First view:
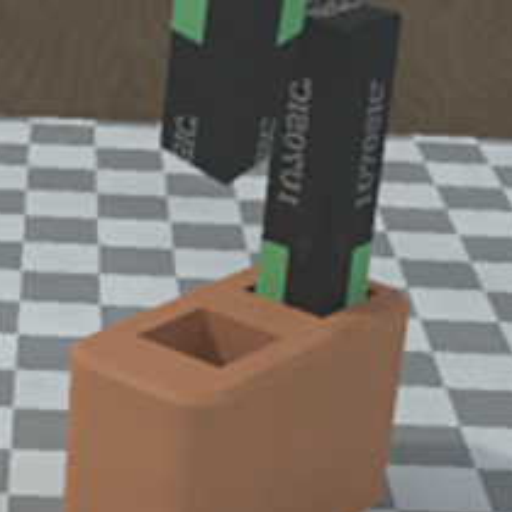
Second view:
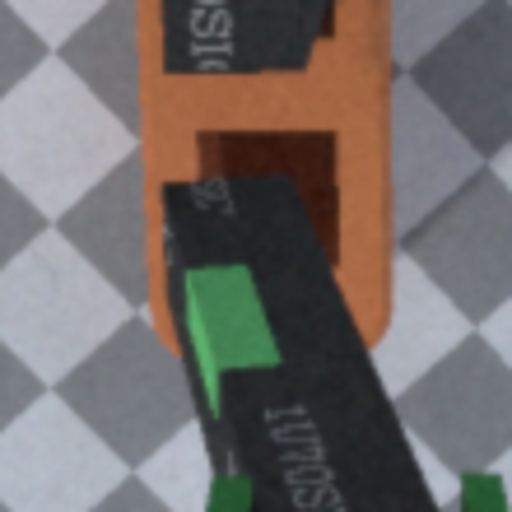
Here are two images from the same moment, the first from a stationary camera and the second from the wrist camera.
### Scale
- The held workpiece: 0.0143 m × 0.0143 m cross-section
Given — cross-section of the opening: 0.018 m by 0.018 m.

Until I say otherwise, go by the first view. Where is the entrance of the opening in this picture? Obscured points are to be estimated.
[210, 336]
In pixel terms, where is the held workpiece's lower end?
[219, 151]
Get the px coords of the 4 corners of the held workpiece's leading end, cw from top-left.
[164, 150], [214, 117], [275, 152], [225, 185]
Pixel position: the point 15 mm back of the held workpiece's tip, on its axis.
[230, 73]
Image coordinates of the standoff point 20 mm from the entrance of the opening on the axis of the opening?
[220, 225]
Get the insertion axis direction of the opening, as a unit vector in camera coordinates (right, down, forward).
[-0.05, 0.85, 0.52]
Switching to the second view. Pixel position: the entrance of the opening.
[268, 199]
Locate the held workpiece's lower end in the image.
[226, 234]
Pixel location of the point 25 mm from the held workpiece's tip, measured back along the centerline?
[261, 336]
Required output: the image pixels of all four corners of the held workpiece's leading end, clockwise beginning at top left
[166, 185], [282, 177], [283, 281], [170, 290]
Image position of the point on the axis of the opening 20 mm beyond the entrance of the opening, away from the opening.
[259, 231]
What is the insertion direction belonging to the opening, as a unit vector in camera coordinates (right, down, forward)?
[-0.04, -0.25, 0.97]
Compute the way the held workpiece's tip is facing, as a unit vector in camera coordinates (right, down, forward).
[-0.25, -0.45, 0.86]
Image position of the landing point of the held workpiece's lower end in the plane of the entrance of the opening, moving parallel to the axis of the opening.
[245, 183]
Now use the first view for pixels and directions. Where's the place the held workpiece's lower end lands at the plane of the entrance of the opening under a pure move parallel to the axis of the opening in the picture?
[204, 328]
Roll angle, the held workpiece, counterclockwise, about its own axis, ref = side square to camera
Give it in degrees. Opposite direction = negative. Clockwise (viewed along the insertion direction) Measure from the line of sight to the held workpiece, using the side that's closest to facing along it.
-34.7
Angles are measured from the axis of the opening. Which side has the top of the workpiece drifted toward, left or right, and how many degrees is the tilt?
Right, 2.3°
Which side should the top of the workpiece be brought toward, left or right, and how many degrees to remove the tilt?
Left, 2.3°
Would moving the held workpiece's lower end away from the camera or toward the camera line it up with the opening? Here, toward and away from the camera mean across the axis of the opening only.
toward
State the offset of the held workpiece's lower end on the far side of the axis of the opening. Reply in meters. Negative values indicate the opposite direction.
0.0034
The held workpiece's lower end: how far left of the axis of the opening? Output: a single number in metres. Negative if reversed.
0.0011
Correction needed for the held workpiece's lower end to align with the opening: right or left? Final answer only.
right
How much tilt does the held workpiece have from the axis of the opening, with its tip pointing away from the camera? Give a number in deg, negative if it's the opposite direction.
17.7
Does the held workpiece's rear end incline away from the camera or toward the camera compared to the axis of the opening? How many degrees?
17.7° toward
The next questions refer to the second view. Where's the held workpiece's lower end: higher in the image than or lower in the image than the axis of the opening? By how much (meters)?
0.0021 m higher
